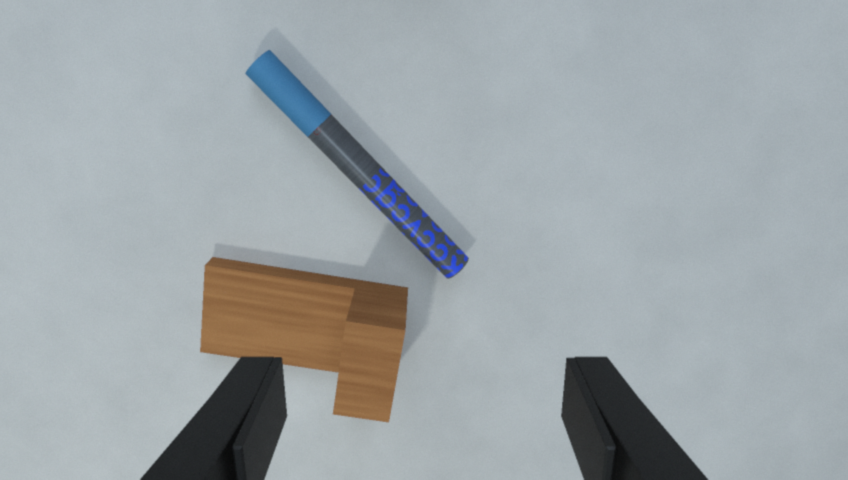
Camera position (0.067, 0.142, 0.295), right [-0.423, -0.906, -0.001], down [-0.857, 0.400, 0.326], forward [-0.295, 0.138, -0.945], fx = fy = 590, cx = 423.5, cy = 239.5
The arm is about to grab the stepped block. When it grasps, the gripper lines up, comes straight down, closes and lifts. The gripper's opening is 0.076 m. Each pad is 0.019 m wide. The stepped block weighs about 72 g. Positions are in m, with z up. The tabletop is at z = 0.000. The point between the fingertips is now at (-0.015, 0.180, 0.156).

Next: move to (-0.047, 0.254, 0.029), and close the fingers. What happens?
A finger hits the stepped block on the way in.
